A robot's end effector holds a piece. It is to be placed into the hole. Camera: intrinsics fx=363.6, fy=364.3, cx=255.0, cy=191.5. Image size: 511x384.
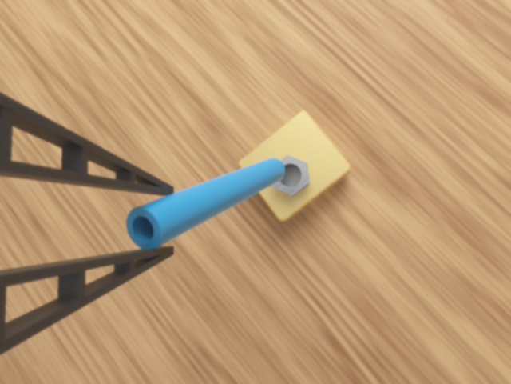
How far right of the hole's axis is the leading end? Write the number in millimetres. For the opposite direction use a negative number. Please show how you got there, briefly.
Leading end at [273, 170], hole at [289, 175]
Gap along the axis ≈ 38.7 mm
Pushed straight in, it lands at [284, 177]
Its miss has a component of 5.7 px left
Scale that way ≈ 1.53 px/mm
Offset = 5.7 / 1.53 = 3.7 mm
Final answer: -3.7

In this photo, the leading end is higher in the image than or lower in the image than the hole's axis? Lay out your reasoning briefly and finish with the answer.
Leading end at [273, 170], hole at [289, 175]
Gap along the axis ≈ 38.7 mm
Pushed straight in, it lands at [284, 177]
Its miss has a component of 2.6 px down in the image
Scale that way ≈ 1.54 px/mm
Offset = 2.6 / 1.54 = 1.7 mm
Final answer: Lower

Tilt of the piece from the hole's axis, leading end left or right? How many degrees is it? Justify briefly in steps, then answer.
Leading end at [273, 170]
50 mm back along its center line: [229, 190]
If it were straight, that would be at [251, 154]
The difference has a component of 24.2 px left
At about 2.31 px/mm, that's 24.2 / 2.31 = 10.5 mm
Its back end leans asin(10.5 / 50) = 12° that way, so its leading end points right
Final answer: Right, 12°

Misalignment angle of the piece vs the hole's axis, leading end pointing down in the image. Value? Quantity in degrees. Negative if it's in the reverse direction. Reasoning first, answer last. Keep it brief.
Leading end at [273, 170]
50 mm back along its center line: [229, 190]
If it were straight, that would be at [251, 154]
The difference has a component of 33.9 px down in the image
At about 2.38 px/mm, that's 33.9 / 2.38 = 14.2 mm
Its back end leans asin(14.2 / 50) = 16° that way, so its leading end points up in the image
Final answer: -16
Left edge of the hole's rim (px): [278, 175]
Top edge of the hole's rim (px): [289, 163]
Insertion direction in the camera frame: [0.23, 0.07, 0.97]
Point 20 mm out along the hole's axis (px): [285, 171]
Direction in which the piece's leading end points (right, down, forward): [0.42, -0.22, 0.88]
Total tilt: 21°
